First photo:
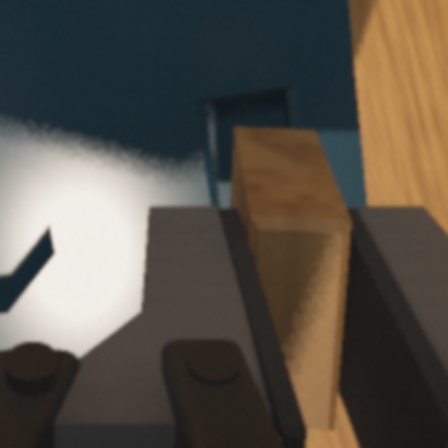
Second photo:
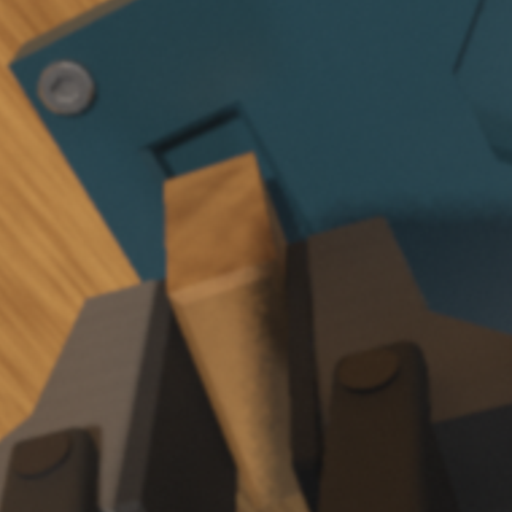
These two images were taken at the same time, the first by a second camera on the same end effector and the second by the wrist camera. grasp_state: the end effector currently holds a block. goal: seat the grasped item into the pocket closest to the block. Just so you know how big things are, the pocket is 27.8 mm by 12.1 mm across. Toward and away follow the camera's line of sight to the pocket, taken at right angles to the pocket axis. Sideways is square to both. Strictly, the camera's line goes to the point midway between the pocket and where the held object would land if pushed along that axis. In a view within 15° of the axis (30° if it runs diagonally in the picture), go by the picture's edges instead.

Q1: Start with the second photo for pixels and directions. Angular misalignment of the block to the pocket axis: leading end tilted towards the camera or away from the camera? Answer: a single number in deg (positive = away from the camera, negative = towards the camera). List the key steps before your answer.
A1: Leading end at (244, 258)
20 mm back along its center line: (261, 362)
If it were straight, that would be at (239, 359)
The difference has a component of 2.3 px away from the camera
At about 8.66 px/mm, that's 2.3 / 8.66 = 0.3 mm
Its back end leans asin(0.3 / 20) = 1° that way, so its leading end points towards the camera
Answer: -1
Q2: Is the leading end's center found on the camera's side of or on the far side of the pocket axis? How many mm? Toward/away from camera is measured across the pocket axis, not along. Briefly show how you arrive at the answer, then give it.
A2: The second photo: leading end at (244, 258), pocket at (245, 224)
The first photo: leading end at (268, 214), pocket at (257, 184)
Let g be the gap along the axis, d the offset away from the second photo's camera, and s the offset to the right in the second photo
s ≈ 0.1 mm
In the second photo it looks 4.0 mm out along the axis: 0.46 g + 0.89 d = 4.0
In the first photo it looks 4.2 mm out along the axis: 0.54 g - 0.63 d - 0.56 s = 4.2
Solving: g = 8.2 mm, d = 0.3 mm
Answer: 0.3 mm to the far side
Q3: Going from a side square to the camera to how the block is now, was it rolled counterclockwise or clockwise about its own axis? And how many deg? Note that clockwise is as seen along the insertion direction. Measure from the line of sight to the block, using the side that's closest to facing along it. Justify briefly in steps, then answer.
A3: Across its leading end, its midline runs from (209, 270) to (279, 247)
Square to the camera, that would run from (207, 264) to (280, 252)
So it's rolled about 10° counterclockwise
Answer: 10° counterclockwise
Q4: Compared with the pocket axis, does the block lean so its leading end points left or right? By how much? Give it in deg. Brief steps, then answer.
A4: Leading end at (244, 258)
20 mm back along its center line: (261, 362)
If it were straight, that would be at (239, 359)
The difference has a component of 21.9 px right
At about 9.97 px/mm, that's 21.9 / 9.97 = 2.2 mm
Its back end leans asin(2.2 / 20) = 6° that way, so its leading end points left
Answer: 6° left
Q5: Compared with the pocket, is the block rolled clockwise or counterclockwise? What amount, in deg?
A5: 10° clockwise
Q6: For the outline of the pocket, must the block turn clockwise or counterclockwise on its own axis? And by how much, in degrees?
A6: 10° counterclockwise
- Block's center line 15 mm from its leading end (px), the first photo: (282, 277)
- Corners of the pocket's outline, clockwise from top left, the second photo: (148, 153), (235, 111), (338, 292), (254, 330)
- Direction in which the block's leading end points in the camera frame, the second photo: [-0.06, -0.29, 0.96]
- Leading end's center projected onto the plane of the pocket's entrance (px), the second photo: (245, 225)
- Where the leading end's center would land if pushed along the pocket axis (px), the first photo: (257, 183)
